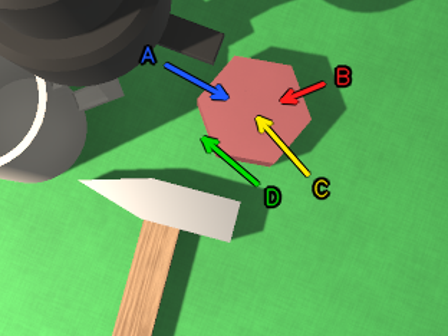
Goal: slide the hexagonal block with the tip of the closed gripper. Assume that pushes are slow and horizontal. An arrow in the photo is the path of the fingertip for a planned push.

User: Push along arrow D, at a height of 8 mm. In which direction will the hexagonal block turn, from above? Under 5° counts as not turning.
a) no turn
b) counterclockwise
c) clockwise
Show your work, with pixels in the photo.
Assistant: The push goes from (257, 183) to (204, 139).
In the photo, it goes mostly left.
The center of mass is at (252, 112).
The push's line passes below the center of mass.
Pushing left, below the center of mass, turns it clockwise.
Answer: c
